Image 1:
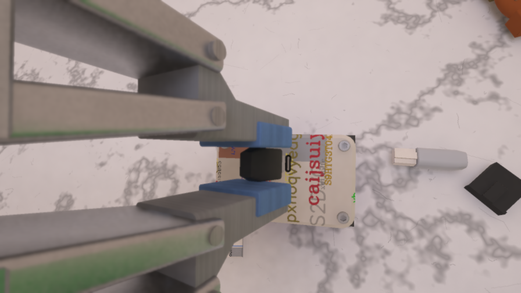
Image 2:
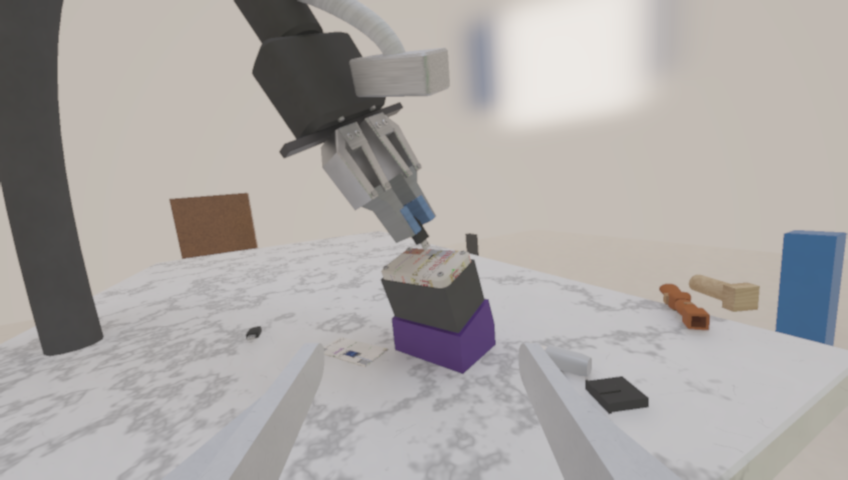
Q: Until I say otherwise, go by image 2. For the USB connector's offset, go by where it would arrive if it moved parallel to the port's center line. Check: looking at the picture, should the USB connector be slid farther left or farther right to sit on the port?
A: Farther right
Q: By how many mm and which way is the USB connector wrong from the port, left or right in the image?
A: 1 mm left
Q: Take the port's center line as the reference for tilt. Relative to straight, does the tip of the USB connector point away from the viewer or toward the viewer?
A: toward
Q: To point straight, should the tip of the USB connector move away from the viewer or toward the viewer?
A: away
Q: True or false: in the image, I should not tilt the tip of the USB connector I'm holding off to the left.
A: False
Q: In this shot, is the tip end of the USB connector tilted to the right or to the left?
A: It's tilted to the right.
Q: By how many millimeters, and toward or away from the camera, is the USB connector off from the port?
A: 1 mm away from the camera.
